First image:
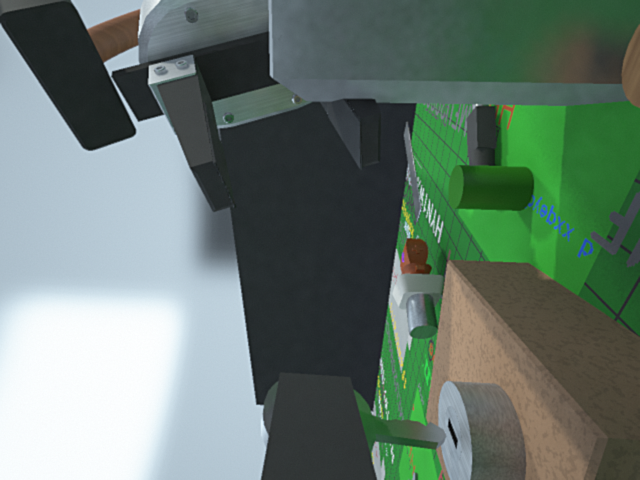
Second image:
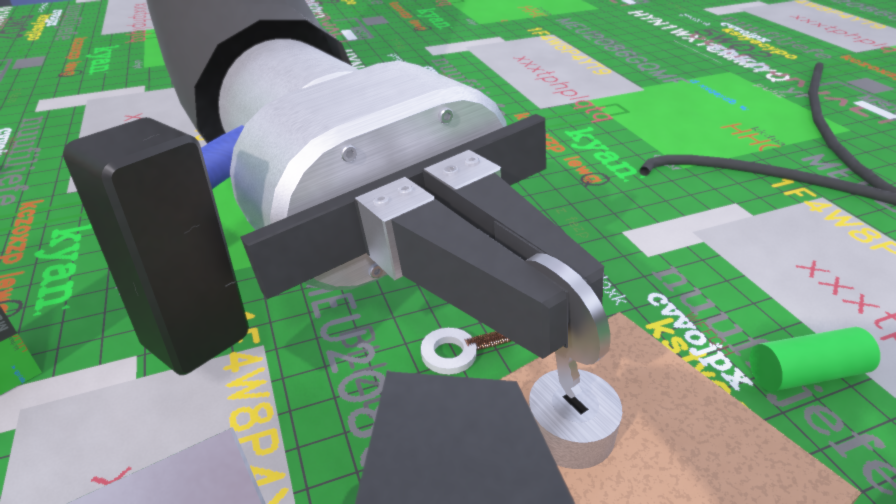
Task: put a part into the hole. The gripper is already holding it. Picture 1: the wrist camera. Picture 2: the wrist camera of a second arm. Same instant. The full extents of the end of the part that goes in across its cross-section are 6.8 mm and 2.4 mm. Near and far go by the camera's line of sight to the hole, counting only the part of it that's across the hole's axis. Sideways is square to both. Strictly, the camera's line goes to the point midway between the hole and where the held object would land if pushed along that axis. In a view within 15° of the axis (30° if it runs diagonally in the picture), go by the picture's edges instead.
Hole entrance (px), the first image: (452, 432)
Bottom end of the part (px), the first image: (443, 436)
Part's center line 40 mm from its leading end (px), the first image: (290, 415)
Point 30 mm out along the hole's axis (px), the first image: (338, 426)
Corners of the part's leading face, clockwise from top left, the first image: (443, 429), (446, 435), (443, 443), (440, 436)
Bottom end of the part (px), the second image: (571, 393)
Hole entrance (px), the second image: (575, 403)
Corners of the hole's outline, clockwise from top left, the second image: (561, 396), (569, 391), (589, 409), (580, 415)
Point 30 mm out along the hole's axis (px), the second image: (590, 324)
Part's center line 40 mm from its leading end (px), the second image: (559, 287)
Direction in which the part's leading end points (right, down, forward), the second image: [0.20, 0.76, 0.62]
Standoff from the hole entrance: 2.8 mm
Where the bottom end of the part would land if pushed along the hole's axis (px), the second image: (570, 400)
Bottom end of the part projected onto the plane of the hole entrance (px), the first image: (454, 436)

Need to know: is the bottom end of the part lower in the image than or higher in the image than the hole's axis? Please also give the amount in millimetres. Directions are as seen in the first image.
Lower, 0.9 mm

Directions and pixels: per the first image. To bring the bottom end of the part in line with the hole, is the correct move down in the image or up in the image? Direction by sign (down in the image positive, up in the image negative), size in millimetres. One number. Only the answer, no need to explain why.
-0.9

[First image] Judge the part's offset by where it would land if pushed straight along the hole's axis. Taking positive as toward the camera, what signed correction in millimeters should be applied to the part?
-1.3 mm

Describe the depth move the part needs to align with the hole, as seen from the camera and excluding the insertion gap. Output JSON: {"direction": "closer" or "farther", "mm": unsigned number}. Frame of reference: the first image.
{"direction": "farther", "mm": 1.3}

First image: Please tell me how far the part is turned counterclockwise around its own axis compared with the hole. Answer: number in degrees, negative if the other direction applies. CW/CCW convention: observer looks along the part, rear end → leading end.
0

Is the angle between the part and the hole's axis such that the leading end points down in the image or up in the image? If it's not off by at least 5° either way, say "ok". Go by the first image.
ok

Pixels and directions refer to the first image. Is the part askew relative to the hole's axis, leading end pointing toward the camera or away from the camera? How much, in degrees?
Away, 11°

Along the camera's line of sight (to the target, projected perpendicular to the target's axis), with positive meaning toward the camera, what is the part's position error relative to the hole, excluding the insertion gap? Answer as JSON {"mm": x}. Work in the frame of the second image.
{"mm": -0.7}

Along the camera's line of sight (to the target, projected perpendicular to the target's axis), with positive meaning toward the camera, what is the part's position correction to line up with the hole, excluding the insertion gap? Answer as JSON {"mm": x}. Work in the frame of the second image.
{"mm": 0.7}
